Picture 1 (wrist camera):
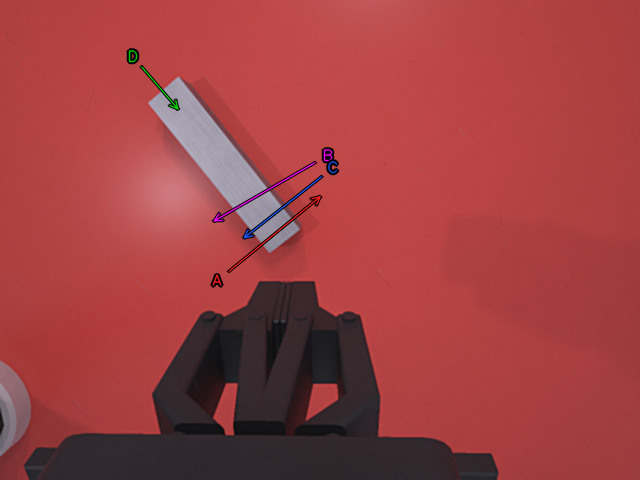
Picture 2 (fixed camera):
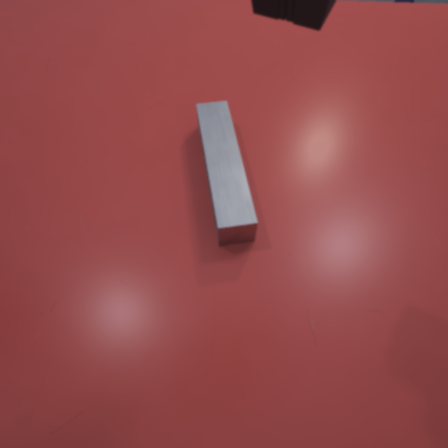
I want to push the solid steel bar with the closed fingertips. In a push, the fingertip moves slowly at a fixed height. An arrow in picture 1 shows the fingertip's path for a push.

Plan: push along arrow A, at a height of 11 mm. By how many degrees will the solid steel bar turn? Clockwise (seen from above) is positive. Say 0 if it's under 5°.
-41
